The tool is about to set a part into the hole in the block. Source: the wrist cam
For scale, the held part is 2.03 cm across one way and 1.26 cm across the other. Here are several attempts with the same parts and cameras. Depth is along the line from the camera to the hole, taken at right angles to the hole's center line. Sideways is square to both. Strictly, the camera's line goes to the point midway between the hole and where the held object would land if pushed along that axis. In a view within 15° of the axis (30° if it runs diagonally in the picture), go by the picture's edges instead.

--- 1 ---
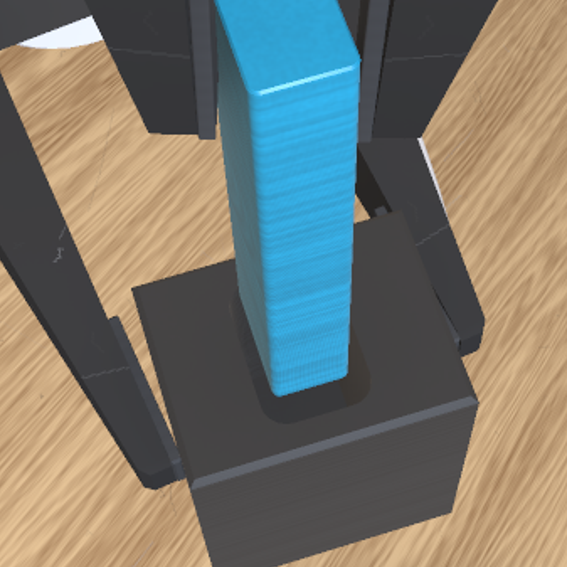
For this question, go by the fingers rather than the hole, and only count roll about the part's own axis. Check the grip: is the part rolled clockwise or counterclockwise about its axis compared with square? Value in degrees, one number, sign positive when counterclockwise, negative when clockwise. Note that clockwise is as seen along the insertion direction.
18
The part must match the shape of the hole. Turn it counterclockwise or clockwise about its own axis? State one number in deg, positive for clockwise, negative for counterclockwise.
0
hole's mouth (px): (299, 342)
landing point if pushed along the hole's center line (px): (293, 353)

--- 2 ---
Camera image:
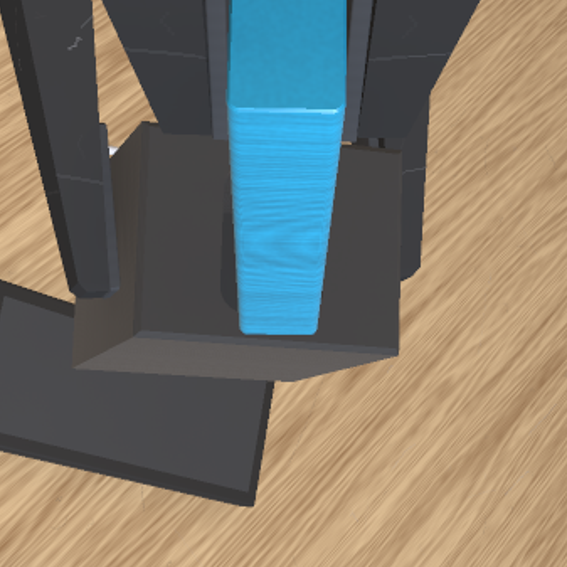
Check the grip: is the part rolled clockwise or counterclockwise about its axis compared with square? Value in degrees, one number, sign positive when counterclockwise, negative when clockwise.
0
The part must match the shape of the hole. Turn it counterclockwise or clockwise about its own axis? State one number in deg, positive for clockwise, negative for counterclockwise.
-1
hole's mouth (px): (273, 240)
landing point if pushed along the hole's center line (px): (248, 290)

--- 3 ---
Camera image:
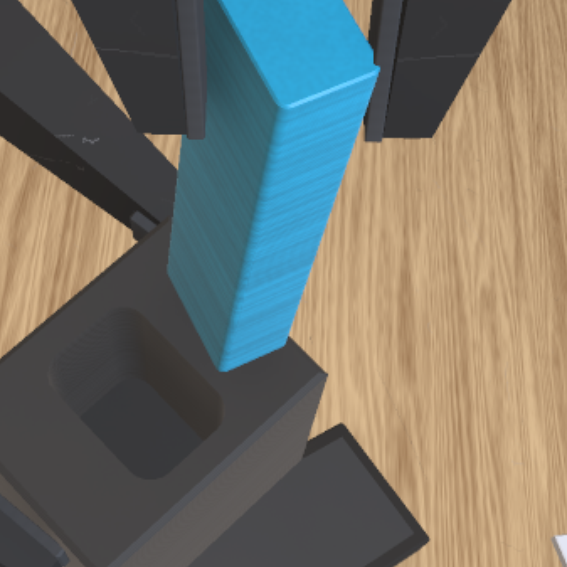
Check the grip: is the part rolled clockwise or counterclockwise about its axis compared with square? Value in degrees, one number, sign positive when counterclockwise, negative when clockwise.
28
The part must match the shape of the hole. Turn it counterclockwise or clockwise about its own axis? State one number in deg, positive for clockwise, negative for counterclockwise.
-17
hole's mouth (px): (136, 391)
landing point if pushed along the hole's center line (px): (225, 311)

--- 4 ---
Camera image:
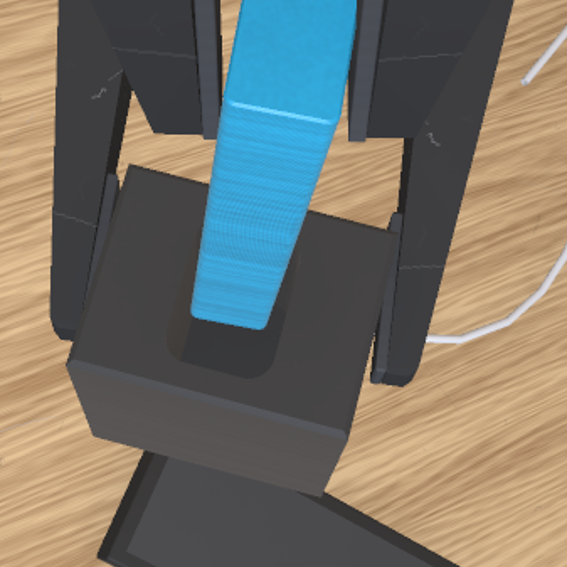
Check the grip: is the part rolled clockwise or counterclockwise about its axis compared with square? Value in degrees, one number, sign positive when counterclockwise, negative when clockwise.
-9
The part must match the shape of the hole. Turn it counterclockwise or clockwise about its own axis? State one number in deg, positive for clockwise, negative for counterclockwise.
5
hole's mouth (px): (233, 297)
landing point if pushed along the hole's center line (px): (236, 286)

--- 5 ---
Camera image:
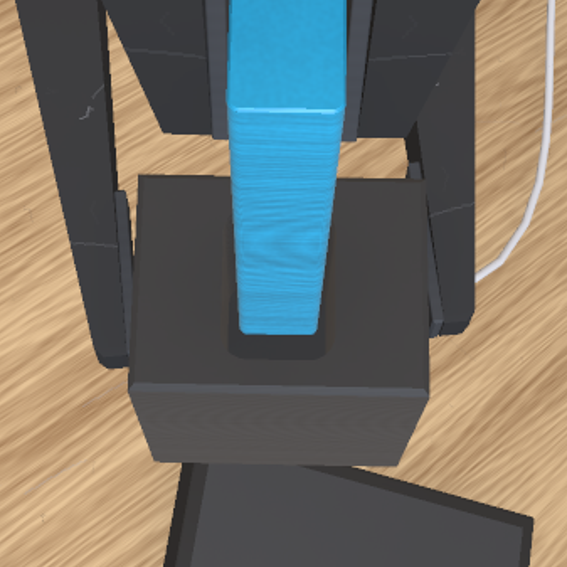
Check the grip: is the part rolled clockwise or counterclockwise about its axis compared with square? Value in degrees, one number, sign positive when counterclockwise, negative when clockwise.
0
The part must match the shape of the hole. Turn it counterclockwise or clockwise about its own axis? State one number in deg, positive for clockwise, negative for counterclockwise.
0
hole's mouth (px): (278, 282)
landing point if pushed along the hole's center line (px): (278, 282)

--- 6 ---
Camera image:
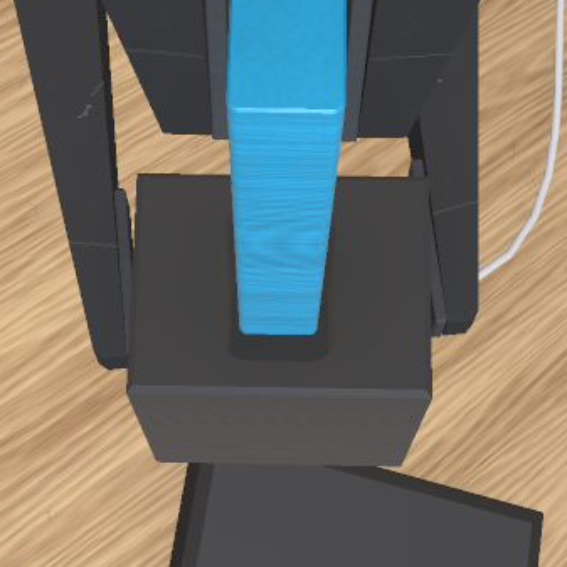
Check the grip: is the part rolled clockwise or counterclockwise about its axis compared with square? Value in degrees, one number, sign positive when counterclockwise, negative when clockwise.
0
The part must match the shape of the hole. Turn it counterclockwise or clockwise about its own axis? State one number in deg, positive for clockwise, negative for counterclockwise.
0
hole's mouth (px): (279, 282)
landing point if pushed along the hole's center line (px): (279, 276)

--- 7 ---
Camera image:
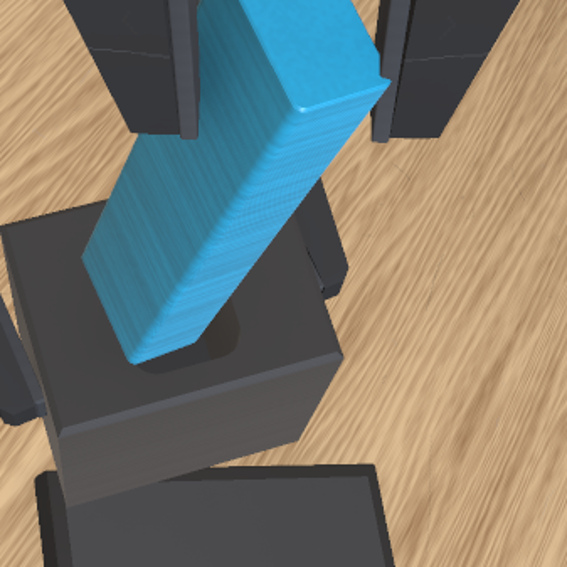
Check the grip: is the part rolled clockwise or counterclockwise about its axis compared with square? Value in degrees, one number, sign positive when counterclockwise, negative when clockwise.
27
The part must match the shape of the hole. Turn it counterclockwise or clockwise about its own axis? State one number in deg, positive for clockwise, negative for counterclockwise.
8
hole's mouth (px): (170, 291)
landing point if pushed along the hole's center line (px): (138, 313)

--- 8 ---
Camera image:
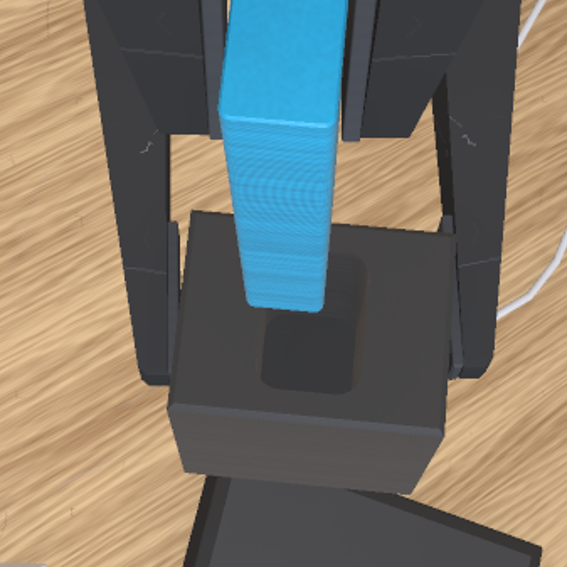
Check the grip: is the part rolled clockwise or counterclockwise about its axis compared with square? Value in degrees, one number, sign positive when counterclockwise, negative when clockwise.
-5
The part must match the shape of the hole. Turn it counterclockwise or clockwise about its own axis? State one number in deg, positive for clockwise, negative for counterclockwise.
0
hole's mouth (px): (313, 319)
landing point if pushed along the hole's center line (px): (287, 295)
